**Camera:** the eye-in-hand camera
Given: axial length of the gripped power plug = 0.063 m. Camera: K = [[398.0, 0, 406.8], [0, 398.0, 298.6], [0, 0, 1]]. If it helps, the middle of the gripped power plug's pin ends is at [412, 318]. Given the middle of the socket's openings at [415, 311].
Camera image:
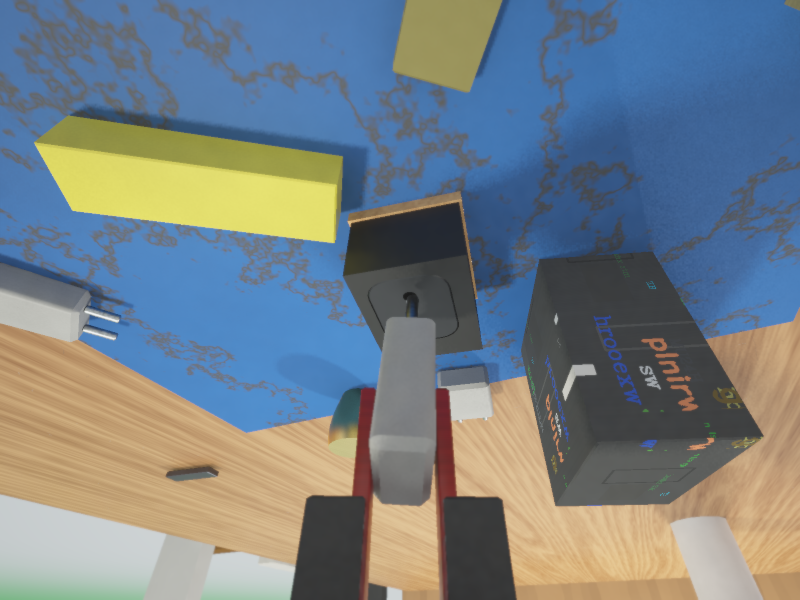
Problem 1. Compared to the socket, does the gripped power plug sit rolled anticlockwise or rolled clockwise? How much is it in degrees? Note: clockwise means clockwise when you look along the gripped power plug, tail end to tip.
Clockwise, 14.0°
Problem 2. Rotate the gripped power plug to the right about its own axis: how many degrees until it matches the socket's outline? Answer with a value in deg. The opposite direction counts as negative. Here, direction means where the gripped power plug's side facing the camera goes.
-14.0
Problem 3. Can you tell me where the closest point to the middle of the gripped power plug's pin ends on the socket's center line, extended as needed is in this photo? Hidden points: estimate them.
[415, 326]
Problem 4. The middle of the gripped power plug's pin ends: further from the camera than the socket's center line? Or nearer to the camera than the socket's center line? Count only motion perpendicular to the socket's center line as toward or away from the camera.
Nearer
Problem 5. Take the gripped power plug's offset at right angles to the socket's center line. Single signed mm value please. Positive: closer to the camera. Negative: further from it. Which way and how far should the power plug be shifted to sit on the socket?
-5.1
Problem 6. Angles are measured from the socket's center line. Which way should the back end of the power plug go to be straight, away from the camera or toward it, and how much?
Away from the camera, 10.1 degrees.
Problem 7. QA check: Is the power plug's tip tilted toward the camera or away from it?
The tip is tilted 10.1° away from the camera.
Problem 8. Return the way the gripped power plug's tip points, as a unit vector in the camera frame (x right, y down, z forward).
[0.05, -0.62, 0.78]
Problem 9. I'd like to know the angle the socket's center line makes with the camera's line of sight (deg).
50.4°
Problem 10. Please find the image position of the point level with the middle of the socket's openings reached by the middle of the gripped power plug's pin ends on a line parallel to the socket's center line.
[412, 303]
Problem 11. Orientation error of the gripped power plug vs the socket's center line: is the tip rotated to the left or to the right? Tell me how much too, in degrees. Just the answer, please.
Right, 2.7°
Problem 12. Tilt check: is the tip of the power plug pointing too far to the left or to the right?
right
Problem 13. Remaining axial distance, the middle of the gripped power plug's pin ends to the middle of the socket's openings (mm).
7.2 mm
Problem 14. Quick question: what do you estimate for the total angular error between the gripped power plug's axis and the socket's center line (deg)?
10.4°
